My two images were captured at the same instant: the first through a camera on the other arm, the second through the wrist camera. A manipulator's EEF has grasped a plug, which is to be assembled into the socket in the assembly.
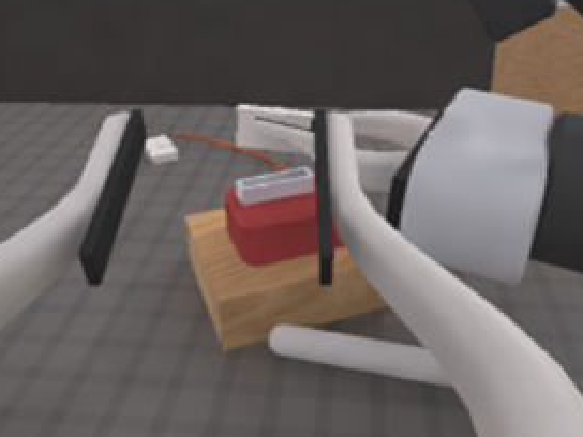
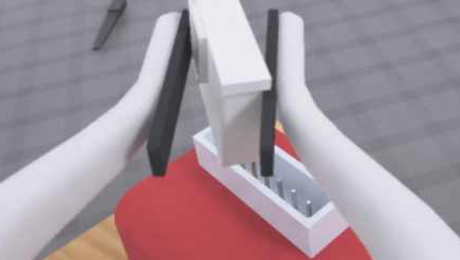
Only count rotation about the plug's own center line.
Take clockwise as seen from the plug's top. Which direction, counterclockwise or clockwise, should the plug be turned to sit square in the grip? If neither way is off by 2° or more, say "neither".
clockwise
